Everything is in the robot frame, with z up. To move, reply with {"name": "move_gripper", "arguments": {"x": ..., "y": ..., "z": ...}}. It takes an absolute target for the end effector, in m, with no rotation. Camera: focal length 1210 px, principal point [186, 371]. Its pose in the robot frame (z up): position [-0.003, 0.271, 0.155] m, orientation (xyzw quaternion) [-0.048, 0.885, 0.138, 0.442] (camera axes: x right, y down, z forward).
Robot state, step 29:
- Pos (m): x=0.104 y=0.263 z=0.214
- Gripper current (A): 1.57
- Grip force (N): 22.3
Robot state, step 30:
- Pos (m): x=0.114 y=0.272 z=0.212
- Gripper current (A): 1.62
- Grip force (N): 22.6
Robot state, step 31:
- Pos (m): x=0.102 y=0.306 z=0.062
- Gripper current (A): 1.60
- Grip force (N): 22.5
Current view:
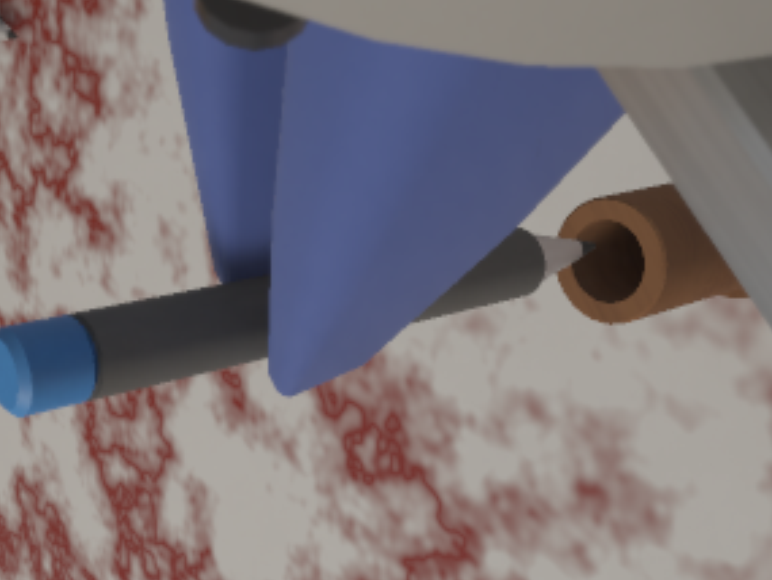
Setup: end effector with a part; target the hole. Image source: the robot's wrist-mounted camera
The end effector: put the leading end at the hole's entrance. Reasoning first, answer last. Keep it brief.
Now at x=0.102 y=0.306 z=0.062
Move by x=0.003 y=0.004 z=-0.008
x: 0.102 + 0.003 = 0.105
y: 0.306 + 0.004 = 0.310
z: 0.062 - 0.008 = 0.054
Answer: {"name": "move_gripper", "arguments": {"x": 0.105, "y": 0.310, "z": 0.054}}

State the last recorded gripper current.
1.60 A

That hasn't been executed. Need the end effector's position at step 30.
x=0.114 y=0.272 z=0.212

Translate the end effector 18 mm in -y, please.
{"name": "move_gripper", "arguments": {"x": 0.102, "y": 0.288, "z": 0.062}}
